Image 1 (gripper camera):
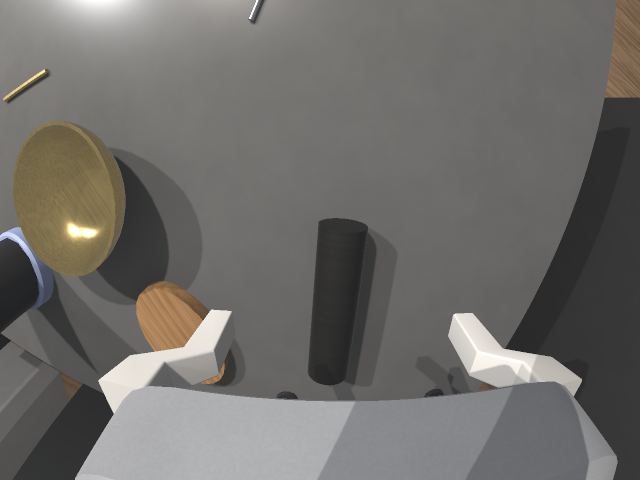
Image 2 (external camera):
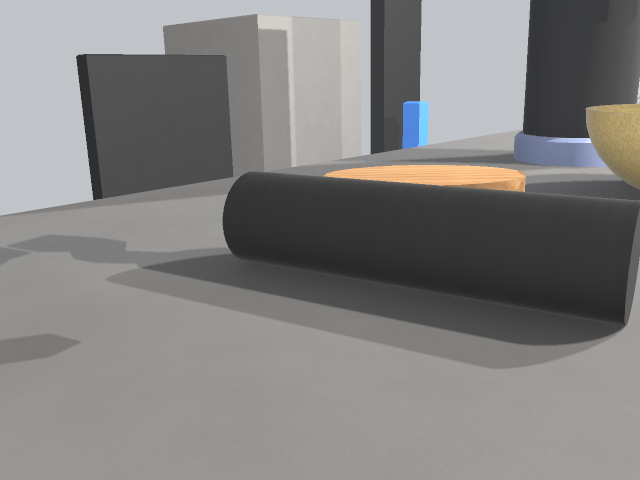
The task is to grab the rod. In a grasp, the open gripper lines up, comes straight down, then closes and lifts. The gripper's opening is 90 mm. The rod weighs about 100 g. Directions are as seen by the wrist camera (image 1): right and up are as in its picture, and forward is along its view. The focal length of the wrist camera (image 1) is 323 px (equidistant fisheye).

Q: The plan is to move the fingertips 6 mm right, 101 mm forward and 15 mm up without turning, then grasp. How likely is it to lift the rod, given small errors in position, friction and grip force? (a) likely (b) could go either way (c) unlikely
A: a

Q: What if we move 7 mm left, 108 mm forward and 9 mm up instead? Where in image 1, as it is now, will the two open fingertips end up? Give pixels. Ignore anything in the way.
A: [262, 274] and [385, 277]

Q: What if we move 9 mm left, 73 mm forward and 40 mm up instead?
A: [249, 229] and [393, 233]

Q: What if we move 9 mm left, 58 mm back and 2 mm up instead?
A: [142, 367] and [503, 374]

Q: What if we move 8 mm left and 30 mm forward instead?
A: [234, 308] and [414, 311]

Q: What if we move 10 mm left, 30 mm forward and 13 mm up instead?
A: [229, 283] and [410, 287]

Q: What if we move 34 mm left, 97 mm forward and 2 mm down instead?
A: [223, 289] and [349, 294]

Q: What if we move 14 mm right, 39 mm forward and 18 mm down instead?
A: [280, 339] and [445, 338]

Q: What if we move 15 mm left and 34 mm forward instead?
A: [222, 305] and [397, 309]
